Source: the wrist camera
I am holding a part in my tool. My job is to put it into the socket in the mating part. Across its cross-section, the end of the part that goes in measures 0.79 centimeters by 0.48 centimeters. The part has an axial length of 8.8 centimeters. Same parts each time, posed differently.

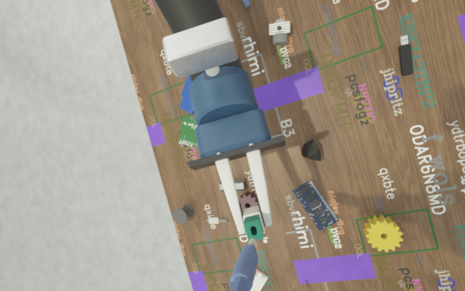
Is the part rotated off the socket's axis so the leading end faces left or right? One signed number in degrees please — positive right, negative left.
7

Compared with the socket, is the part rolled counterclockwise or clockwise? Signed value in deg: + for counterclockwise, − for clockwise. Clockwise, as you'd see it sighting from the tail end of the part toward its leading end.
0
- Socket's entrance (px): [253, 230]
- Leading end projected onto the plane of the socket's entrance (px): [253, 230]

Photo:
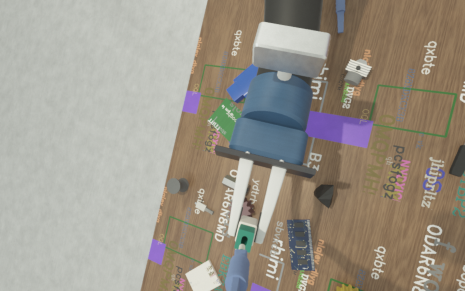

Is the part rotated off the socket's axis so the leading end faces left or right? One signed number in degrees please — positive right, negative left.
-2

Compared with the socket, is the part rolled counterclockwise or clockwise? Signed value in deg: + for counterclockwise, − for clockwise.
13
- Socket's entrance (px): [244, 240]
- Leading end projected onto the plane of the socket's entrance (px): [244, 240]

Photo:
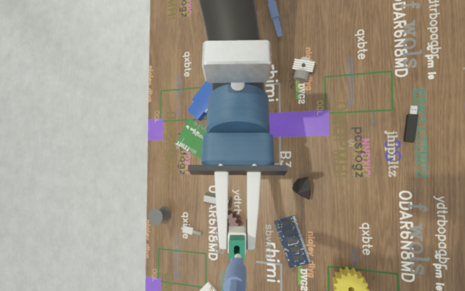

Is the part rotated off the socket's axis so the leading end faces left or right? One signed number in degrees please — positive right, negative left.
2

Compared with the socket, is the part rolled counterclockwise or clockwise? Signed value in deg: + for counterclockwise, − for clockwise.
1
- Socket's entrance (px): [236, 250]
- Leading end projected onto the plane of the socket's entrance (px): [238, 249]

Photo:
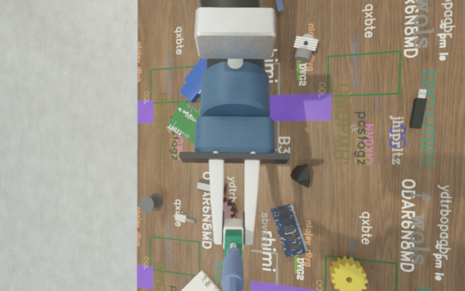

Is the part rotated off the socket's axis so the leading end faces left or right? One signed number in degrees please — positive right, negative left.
0

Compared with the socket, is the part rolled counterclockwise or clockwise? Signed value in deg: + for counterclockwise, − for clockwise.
0
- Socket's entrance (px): [233, 247]
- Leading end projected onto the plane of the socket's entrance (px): [233, 247]
